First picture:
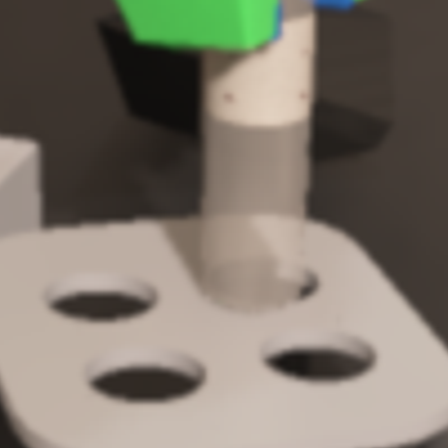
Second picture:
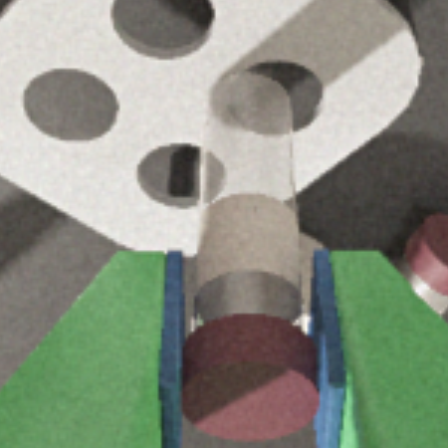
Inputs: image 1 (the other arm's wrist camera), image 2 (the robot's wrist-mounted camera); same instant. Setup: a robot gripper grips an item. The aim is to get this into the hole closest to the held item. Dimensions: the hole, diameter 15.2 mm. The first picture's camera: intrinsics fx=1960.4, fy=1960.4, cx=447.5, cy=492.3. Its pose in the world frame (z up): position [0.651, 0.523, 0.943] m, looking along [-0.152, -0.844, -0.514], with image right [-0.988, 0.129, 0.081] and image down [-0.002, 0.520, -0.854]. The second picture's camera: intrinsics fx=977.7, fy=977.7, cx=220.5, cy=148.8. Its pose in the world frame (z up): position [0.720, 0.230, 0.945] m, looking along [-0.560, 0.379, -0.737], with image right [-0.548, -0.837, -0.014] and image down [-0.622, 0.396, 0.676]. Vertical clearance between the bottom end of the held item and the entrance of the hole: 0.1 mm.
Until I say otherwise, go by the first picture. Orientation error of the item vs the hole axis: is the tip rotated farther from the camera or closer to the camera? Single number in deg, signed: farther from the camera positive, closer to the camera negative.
0

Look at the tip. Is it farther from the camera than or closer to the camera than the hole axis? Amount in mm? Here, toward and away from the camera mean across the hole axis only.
Closer, 4.3 mm

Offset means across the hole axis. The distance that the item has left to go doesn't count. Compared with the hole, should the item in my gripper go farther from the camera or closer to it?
It should go farther from the camera.
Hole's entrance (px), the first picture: [264, 280]
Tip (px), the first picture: [251, 292]
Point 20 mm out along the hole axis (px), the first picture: [269, 142]
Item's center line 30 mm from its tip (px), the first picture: [258, 78]
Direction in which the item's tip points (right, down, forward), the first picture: [-0.08, 0.85, 0.51]
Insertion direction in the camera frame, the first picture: [-0.08, 0.85, 0.51]
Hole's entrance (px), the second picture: [276, 99]
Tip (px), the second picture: [246, 103]
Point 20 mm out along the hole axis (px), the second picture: [280, 191]
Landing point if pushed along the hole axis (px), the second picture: [246, 102]
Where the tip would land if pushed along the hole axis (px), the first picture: [251, 293]

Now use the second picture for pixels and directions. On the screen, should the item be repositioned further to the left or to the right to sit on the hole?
It should be repositioned further to the right.
